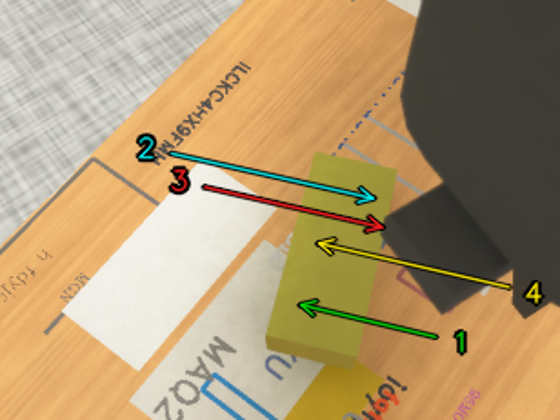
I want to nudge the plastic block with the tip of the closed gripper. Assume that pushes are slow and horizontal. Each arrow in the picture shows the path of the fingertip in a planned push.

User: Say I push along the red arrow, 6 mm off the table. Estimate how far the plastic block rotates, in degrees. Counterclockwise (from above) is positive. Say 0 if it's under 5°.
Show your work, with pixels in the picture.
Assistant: The push goes from (204, 187) to (381, 227).
In the picture, it goes mostly right.
The center of mass is at (333, 257).
The push's line passes above the center of mass.
Pushing right, above the center of mass, turns it clockwise.
Answer: -46
